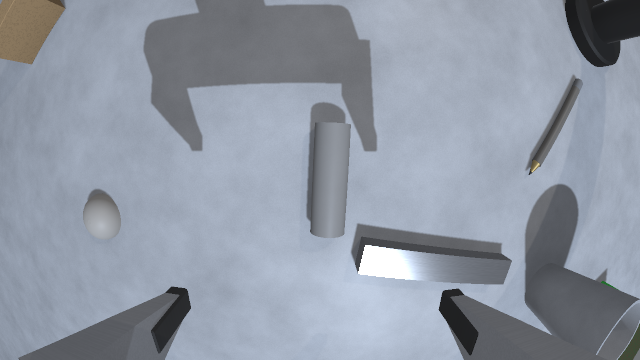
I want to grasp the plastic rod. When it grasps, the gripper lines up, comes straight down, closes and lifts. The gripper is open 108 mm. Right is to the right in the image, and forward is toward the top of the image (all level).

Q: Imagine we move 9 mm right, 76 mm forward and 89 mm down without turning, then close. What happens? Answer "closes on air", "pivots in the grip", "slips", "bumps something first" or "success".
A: success

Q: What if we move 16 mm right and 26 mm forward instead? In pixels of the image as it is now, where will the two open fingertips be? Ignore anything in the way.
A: [217, 246] and [481, 243]

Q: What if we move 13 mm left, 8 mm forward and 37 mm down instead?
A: [192, 248] and [392, 253]
